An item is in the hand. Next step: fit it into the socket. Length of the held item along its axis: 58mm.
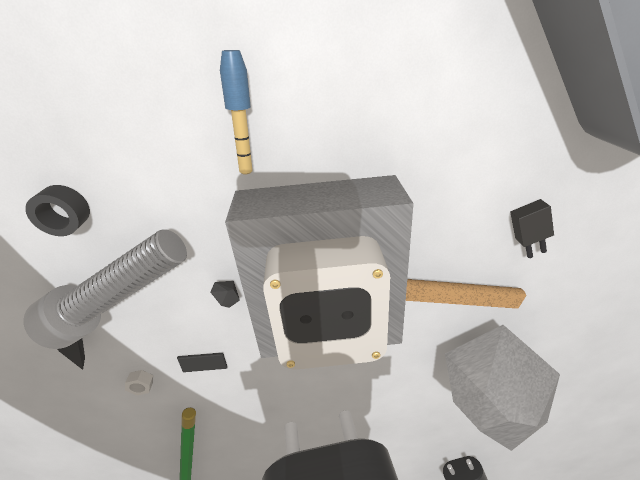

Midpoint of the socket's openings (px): (326, 317)
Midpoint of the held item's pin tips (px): (317, 419)
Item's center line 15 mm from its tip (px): (325, 462)
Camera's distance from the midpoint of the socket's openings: 16.0 cm
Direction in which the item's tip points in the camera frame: [-0.16, -0.42, 0.89]
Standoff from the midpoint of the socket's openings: 4.53 cm
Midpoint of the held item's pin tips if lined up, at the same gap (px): (337, 414)
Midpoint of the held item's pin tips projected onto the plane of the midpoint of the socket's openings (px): (311, 321)
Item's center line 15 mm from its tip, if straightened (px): (320, 466)
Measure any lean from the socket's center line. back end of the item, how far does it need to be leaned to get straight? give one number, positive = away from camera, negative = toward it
+8°
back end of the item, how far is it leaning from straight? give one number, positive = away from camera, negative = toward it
-8°
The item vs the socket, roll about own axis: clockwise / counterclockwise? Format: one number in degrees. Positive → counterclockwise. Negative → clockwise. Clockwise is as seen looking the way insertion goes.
0
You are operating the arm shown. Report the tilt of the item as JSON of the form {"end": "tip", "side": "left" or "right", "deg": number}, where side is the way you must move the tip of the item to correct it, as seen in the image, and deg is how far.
{"end": "tip", "side": "right", "deg": 6}
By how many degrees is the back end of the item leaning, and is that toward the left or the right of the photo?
6°, toward the right.
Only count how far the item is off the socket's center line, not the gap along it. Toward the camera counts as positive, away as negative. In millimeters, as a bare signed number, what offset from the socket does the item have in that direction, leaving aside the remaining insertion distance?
-2.0
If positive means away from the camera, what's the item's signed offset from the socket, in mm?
+2.0 mm
